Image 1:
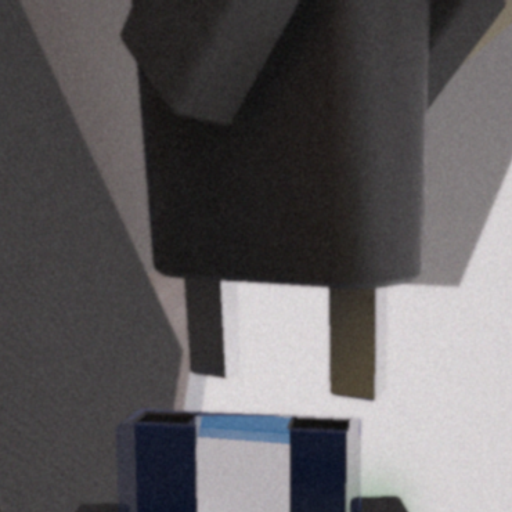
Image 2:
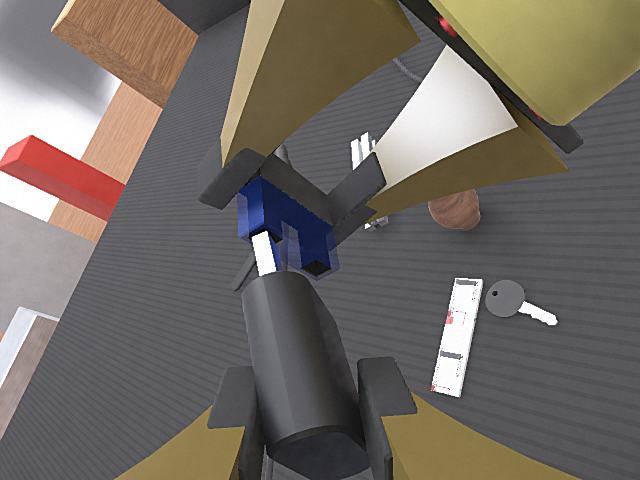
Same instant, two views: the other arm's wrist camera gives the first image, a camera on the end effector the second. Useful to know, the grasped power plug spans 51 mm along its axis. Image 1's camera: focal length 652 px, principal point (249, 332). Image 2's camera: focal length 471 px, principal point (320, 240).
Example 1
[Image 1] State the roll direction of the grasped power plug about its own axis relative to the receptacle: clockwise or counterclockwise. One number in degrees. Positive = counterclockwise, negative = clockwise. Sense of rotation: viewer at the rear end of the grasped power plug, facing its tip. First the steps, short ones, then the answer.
Across its tip, its midline runs from (198, 371) to (381, 398)
Matched to the receptacle, that would run from (183, 382) to (387, 386)
So it's rolled about 20° clockwise
Answer: -20
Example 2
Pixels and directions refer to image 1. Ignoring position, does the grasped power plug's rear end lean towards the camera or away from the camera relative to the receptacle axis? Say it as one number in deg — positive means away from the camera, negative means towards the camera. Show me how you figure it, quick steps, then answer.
If it were straight, the grasped power plug would be seen about 78° from end-on
It's seen about 71° from end-on
Its rear end leans 78 - 71 = 7° towards the camera, so its tip points away from the camera
Answer: -7
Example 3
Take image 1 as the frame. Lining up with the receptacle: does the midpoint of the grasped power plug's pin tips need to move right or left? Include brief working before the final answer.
Tip at (282, 384), receptacle at (240, 420)
Gap along the axis ≈ 5.3 mm
Pushed straight in, it lands at (282, 421)
Its miss has a component of 41.8 px right
Scale that way ≈ 7.15 px/mm
Offset = 41.8 / 7.15 = 5.8 mm
Answer: Left
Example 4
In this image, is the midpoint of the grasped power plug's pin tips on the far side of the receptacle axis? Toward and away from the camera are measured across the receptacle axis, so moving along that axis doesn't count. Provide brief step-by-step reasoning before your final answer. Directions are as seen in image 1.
Image 1: tip at (282, 384), receptacle at (240, 420)
Image 2: tip at (280, 263), receptacle at (293, 255)
Let g be the gap along the axis, d the offset away from image 1's camera, and s the offset to the right in image 1
s ≈ 5.8 mm
In image 1 it looks 4.9 mm out along the axis: 0.97 g + 0.26 d - 0.01 s = 4.9
In image 2 it looks -3.6 mm across the axis (right is positive): -0.69 d - 0.72 s = -3.6
Solving: g = 5.3 mm, d = -0.8 mm
Answer: No
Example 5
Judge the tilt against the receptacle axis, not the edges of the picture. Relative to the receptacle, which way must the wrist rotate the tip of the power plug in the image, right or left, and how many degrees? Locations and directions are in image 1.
Left, 2 degrees
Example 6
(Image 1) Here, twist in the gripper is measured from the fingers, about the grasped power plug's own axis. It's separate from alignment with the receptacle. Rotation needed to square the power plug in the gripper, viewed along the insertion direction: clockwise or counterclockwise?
Clockwise
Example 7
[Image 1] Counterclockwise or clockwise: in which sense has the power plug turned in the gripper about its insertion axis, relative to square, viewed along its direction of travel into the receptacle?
Counterclockwise
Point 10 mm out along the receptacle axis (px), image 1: (240, 349)
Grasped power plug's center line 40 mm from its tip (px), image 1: (272, 74)
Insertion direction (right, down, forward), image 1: [0.01, 0.99, 0.13]
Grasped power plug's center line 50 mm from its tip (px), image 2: (327, 455)
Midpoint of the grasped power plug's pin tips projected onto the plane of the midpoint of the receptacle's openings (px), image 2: (278, 246)
